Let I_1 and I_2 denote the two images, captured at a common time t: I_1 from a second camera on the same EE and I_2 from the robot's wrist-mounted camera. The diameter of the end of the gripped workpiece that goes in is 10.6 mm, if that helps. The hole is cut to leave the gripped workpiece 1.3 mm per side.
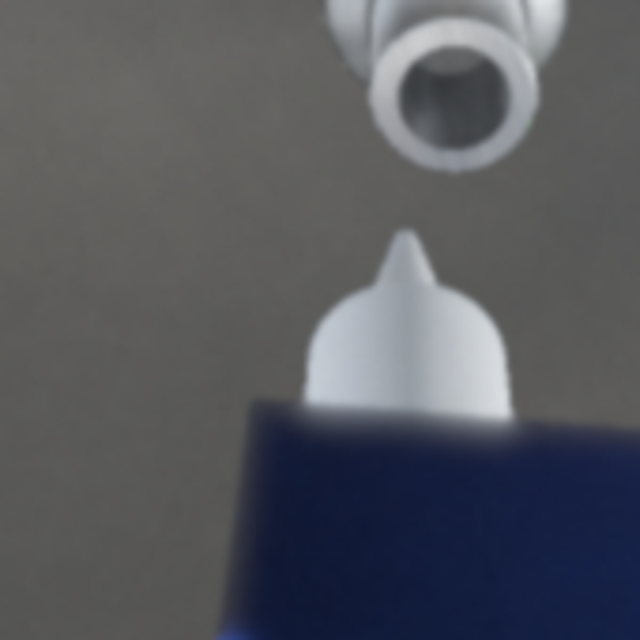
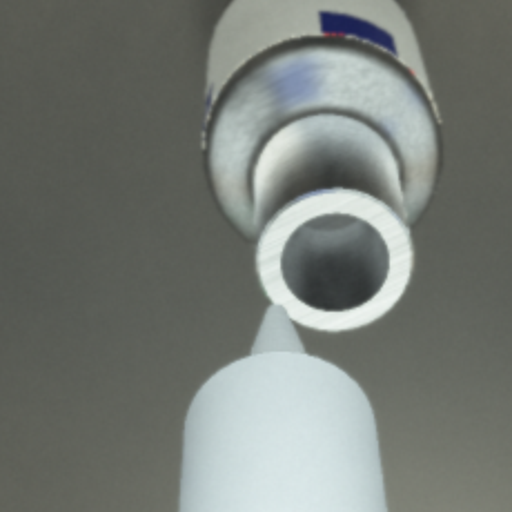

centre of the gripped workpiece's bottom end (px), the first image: x=405, y=239
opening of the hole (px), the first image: x=454, y=98
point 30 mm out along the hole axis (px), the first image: x=464, y=220
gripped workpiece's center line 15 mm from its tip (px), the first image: x=406, y=313
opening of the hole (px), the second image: x=335, y=263
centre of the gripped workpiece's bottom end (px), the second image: x=276, y=312
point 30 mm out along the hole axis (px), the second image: x=349, y=391
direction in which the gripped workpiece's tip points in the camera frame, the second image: [-0.08, -0.52, 0.85]
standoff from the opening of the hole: 21.6 mm
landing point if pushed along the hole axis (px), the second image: x=273, y=226
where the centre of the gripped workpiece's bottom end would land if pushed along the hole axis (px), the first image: x=404, y=151
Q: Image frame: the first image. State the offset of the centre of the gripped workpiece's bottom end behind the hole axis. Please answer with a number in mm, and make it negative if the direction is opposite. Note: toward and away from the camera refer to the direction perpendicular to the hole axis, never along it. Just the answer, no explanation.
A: +6.3
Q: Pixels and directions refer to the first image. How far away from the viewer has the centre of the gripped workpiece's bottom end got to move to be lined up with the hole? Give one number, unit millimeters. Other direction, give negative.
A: -6.3
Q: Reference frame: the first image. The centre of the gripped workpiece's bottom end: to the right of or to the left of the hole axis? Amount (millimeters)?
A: left, 6.0 mm
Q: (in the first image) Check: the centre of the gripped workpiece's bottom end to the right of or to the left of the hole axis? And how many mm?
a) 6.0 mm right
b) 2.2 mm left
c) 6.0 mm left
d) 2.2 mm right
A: c
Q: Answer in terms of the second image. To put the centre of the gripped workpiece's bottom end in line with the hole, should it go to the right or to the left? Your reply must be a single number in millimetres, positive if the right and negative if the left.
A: +7.0
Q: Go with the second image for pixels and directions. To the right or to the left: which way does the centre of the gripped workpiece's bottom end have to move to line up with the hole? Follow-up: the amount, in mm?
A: right, 7.0 mm
